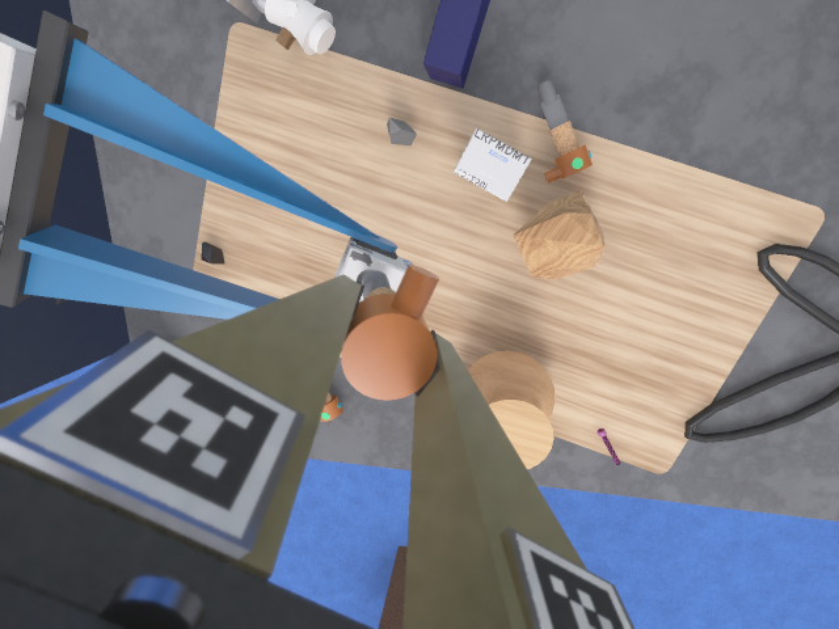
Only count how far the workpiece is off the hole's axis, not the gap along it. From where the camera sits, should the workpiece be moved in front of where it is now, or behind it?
behind

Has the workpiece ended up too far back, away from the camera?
No

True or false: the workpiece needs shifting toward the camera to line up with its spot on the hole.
False

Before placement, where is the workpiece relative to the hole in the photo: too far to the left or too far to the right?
It's too far to the right.

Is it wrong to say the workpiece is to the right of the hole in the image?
No

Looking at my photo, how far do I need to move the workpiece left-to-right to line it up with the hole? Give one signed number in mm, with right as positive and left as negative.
-1.8 mm
